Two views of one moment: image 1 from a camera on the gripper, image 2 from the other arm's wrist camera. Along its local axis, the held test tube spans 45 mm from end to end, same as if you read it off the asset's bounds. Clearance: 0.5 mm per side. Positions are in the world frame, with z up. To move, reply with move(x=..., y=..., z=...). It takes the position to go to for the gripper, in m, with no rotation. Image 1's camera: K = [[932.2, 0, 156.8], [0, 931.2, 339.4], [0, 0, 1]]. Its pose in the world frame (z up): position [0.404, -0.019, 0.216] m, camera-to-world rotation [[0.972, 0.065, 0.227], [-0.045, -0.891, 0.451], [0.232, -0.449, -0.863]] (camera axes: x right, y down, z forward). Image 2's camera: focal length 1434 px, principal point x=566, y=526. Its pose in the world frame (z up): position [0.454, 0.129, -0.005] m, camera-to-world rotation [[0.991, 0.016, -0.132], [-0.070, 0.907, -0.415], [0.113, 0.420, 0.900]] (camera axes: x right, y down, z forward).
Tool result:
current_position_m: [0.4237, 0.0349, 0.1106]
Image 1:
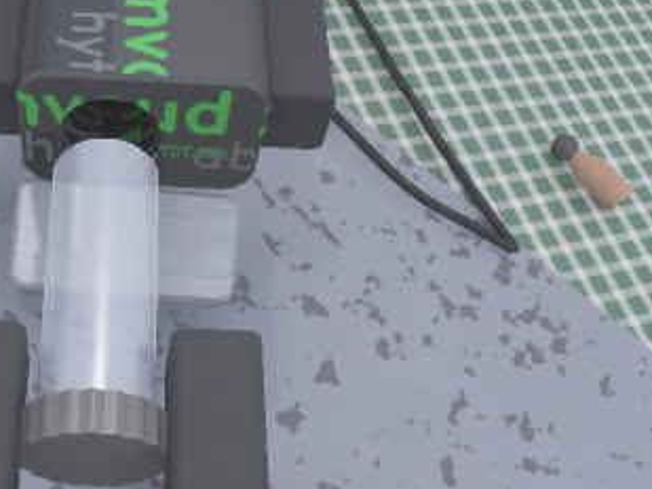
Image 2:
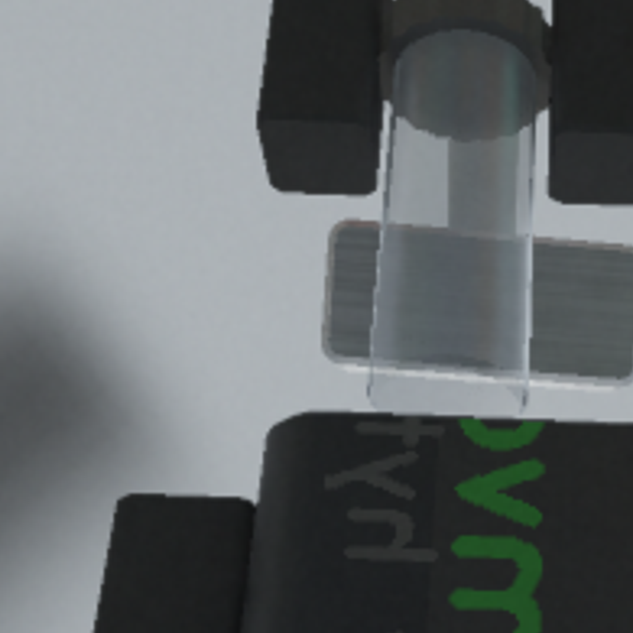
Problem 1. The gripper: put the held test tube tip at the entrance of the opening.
move(x=0.4258, y=0.0465, z=0.1041)
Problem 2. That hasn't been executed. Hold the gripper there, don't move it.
move(x=0.4237, y=0.0349, z=0.1106)
